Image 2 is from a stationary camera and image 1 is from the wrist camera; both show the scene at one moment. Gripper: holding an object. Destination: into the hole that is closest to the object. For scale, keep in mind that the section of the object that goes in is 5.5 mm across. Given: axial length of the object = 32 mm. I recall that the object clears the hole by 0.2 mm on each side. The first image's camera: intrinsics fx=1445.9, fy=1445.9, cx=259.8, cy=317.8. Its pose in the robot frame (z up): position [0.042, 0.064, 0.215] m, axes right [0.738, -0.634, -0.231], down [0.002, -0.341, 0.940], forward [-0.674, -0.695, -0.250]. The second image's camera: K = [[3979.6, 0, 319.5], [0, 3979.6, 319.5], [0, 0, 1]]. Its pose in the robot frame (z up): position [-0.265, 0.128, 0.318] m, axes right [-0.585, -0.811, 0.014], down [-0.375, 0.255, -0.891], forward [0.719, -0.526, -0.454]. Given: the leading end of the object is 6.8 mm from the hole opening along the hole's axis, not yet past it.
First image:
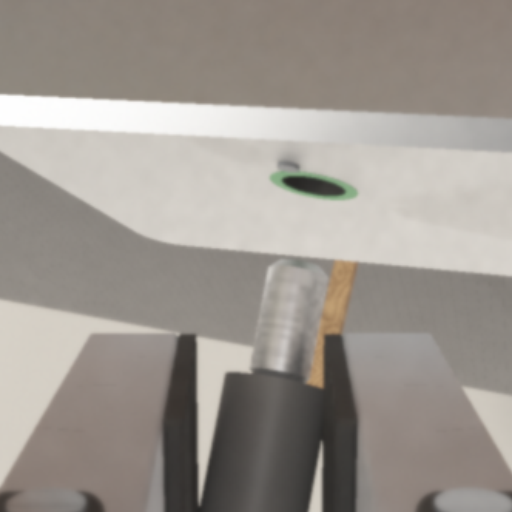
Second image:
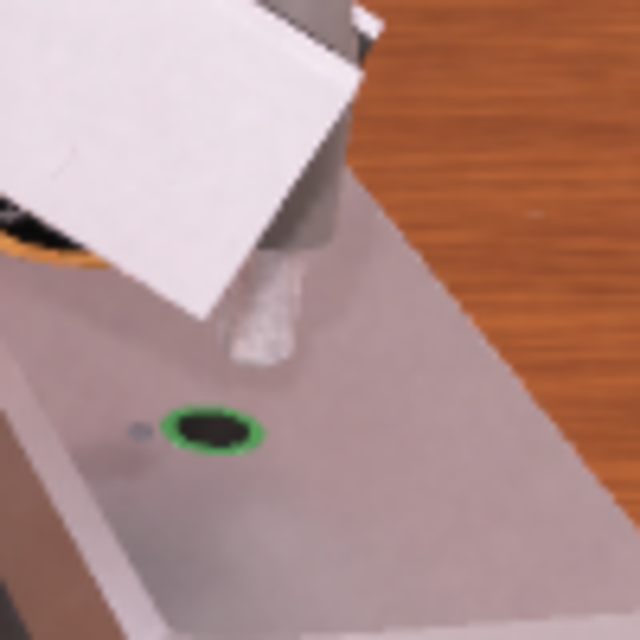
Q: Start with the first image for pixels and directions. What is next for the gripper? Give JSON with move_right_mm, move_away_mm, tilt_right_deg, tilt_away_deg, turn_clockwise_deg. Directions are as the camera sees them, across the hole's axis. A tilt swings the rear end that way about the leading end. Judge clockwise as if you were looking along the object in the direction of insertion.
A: {"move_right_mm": -0.2, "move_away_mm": -2.6, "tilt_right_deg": -1, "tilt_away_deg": -1, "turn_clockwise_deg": 0}
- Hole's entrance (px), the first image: (313, 185)
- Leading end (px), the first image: (299, 264)
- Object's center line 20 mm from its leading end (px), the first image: (259, 482)
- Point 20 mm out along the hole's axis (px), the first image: (270, 403)
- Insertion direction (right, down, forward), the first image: [0.19, -0.97, 0.17]
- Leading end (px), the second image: (254, 355)
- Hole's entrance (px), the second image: (212, 430)
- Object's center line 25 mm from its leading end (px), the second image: (294, 52)
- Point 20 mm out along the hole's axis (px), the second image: (237, 193)
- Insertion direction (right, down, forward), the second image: [-0.10, 0.90, 0.42]
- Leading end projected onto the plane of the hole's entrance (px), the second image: (246, 434)
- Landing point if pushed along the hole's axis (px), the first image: (313, 193)
